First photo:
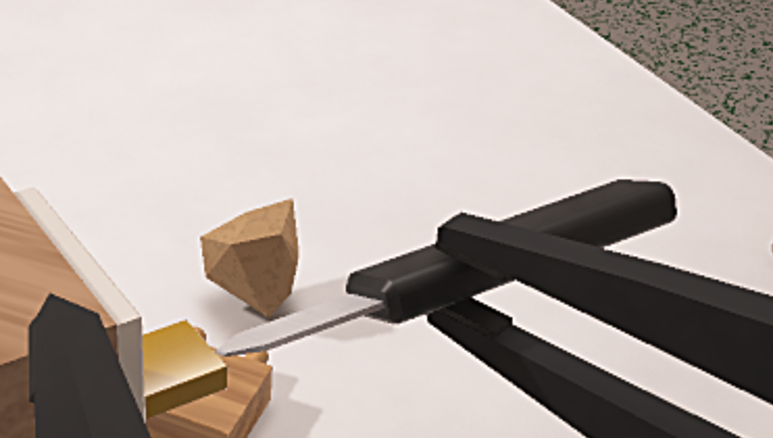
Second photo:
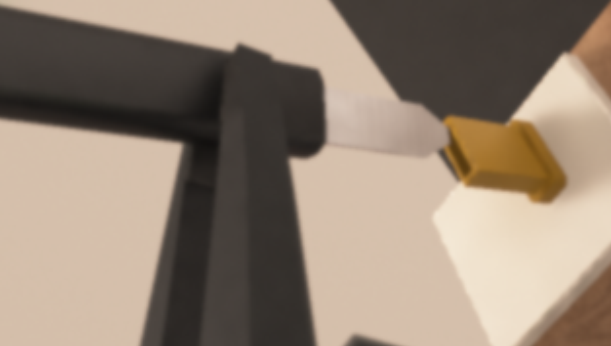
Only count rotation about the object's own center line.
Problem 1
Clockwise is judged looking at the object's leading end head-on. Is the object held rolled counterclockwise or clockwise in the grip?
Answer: counterclockwise

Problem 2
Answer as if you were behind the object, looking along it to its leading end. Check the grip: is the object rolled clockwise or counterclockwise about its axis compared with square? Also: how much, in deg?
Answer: 26° clockwise
